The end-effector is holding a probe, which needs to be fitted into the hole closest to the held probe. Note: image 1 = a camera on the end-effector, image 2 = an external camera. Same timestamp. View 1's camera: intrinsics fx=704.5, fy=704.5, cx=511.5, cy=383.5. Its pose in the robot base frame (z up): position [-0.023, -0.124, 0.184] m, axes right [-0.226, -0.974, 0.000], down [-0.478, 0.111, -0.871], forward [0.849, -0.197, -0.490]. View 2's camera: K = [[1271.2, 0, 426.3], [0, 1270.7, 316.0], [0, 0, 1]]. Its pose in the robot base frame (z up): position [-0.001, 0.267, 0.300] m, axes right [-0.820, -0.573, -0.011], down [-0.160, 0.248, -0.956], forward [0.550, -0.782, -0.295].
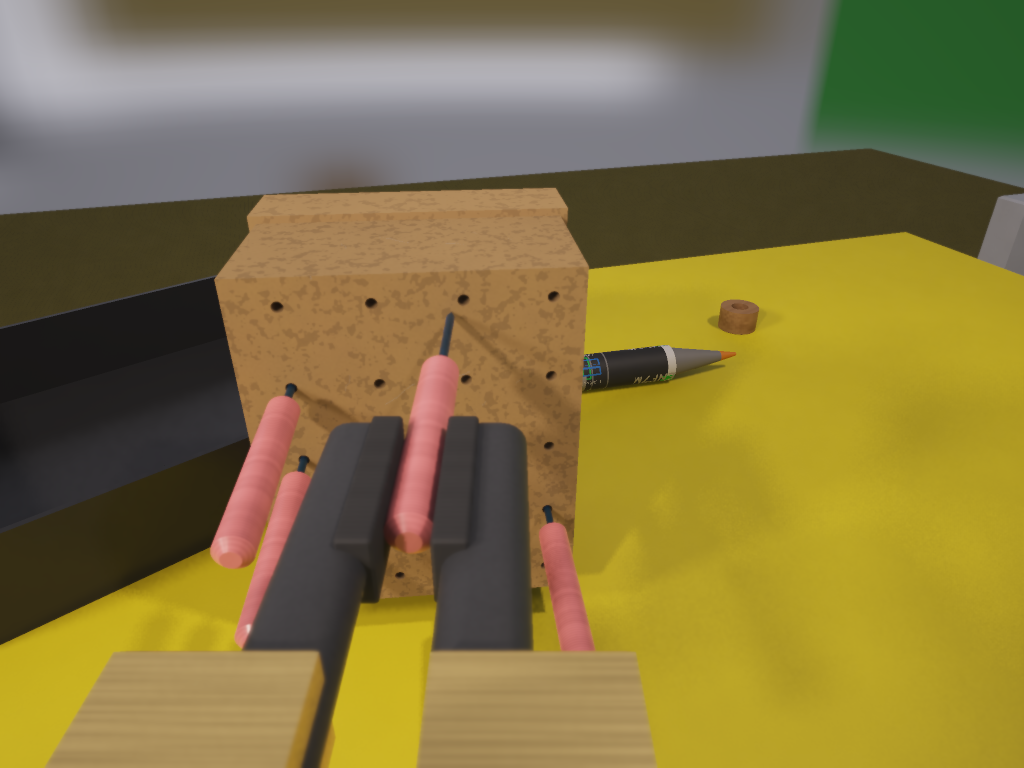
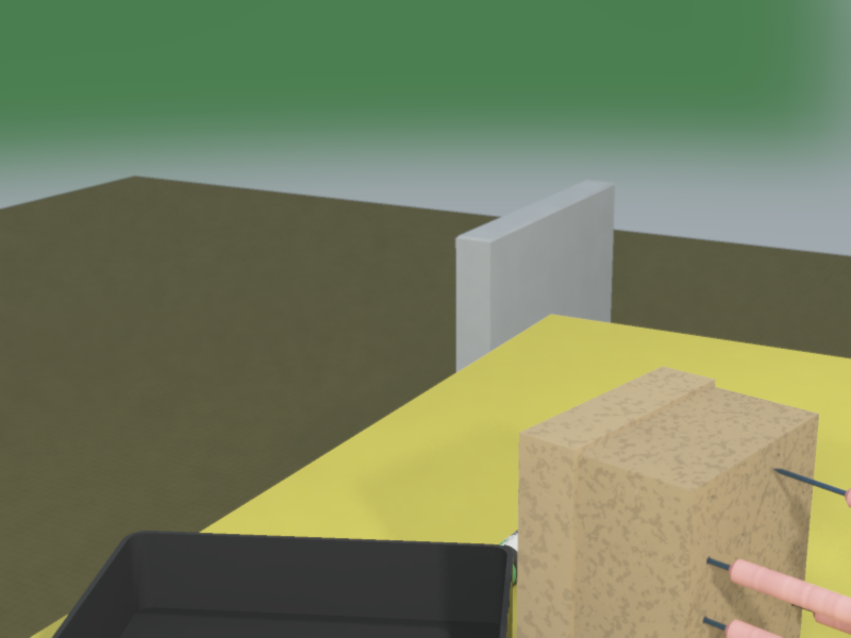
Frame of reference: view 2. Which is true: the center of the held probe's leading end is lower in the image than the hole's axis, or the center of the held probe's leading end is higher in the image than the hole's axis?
Lower

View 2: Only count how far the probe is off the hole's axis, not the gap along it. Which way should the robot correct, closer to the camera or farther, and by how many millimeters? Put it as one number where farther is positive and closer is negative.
+2 mm

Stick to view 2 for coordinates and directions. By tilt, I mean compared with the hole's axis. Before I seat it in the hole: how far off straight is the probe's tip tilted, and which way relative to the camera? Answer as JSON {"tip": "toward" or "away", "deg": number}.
{"tip": "away", "deg": 5}

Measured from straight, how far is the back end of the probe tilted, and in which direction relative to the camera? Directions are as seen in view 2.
5°, toward the camera

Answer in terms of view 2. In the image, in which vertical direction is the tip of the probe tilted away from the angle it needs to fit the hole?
Up

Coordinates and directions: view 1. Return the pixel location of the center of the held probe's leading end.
(451, 312)

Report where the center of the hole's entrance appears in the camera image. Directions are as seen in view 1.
(463, 300)

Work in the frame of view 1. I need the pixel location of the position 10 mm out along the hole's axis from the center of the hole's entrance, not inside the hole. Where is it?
(465, 316)

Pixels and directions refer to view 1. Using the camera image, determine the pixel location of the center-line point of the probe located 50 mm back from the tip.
(431, 419)

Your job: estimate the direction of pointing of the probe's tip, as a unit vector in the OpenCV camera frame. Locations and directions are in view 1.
[0.00, -0.49, 0.87]

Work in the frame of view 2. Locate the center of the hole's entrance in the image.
(777, 457)

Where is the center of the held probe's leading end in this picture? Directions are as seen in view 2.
(773, 468)

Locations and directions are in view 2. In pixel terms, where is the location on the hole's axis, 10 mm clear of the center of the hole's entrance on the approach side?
(803, 465)

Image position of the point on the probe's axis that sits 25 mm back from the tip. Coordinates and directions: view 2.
(836, 490)

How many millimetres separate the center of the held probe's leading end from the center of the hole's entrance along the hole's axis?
0 mm

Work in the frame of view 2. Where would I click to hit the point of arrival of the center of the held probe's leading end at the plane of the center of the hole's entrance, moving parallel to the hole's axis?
(772, 468)

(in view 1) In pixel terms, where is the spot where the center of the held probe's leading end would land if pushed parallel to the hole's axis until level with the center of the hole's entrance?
(451, 312)
